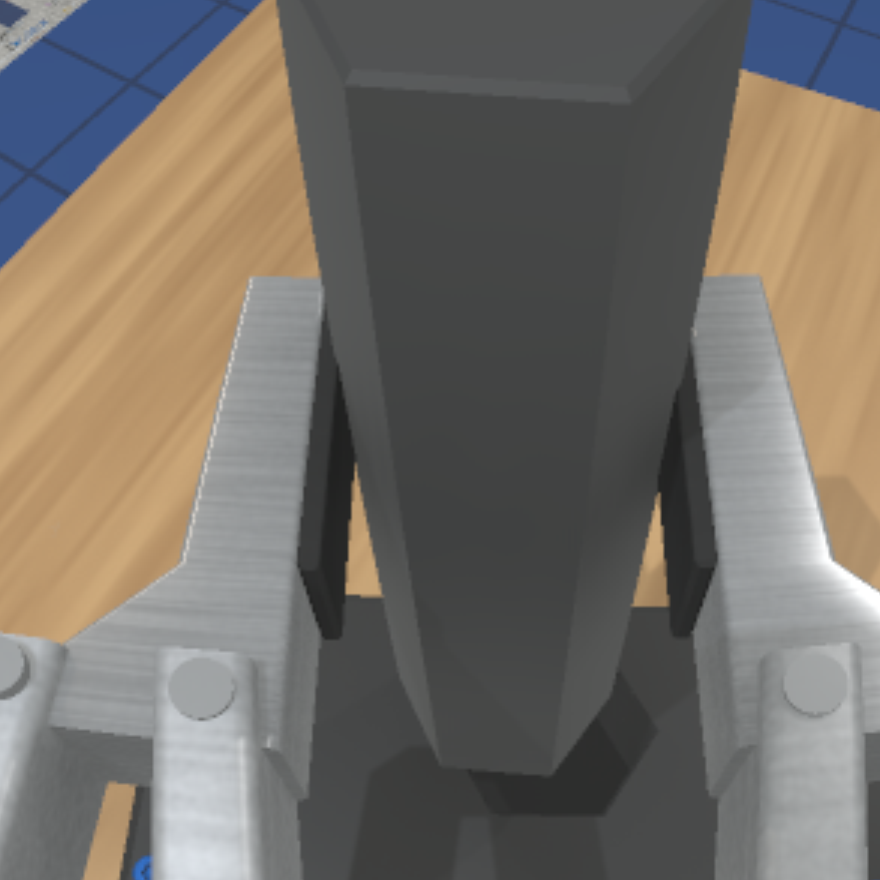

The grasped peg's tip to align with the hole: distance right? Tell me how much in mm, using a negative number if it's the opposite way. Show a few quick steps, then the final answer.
Lower end at (504, 689), hole at (550, 729)
Gap along the axis ≈ 10.6 mm
Pushed straight in, it lands at (504, 712)
Its miss has a component of 46.9 px left
Scale that way ≈ 7.11 px/mm
Offset = 46.9 / 7.11 = 6.6 mm
So: 6.6

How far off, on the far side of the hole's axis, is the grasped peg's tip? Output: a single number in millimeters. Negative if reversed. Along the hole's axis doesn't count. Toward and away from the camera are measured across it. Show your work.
Lower end at (504, 689), hole at (550, 729)
Gap along the axis ≈ 10.6 mm
Pushed straight in, it lands at (504, 712)
Its miss has a component of 14.8 px away from the camera
Scale that way ≈ 6.41 px/mm
Offset = 14.8 / 6.41 = 2.3 mm
So: 2.3

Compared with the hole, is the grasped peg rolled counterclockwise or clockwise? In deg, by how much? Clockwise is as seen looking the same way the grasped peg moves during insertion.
3° clockwise
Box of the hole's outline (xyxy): [451, 648, 648, 813]
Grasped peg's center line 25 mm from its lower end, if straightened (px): (505, 621)
